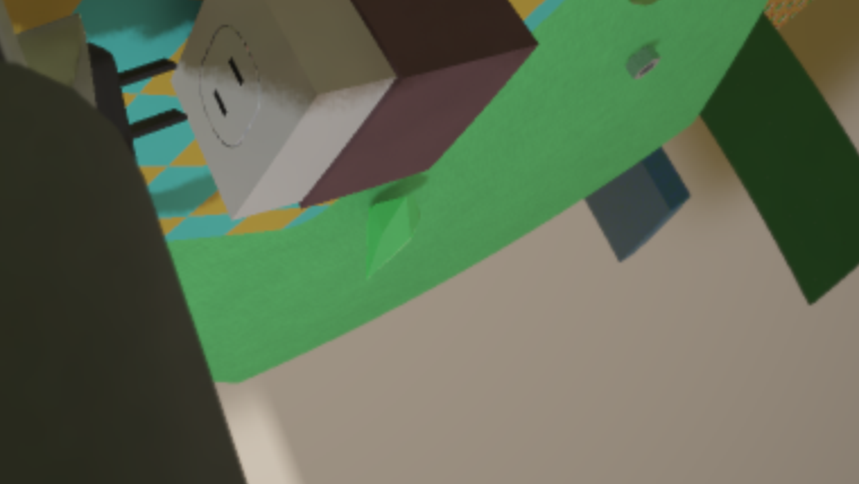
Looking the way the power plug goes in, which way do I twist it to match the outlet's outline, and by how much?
Clockwise, 42°
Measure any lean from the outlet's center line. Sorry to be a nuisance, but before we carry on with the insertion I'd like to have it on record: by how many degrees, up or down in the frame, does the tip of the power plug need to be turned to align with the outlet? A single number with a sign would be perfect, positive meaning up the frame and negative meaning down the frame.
-8°
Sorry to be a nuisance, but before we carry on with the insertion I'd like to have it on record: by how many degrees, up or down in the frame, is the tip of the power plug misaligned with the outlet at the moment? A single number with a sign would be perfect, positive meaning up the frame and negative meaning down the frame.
+8°
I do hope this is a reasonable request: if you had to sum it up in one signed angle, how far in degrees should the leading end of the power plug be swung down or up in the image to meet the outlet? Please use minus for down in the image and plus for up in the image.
-8°
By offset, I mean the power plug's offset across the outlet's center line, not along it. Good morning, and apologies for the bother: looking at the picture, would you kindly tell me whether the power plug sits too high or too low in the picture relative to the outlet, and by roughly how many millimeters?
Too high, by 2.0 mm
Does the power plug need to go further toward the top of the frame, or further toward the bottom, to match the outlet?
Further toward the bottom
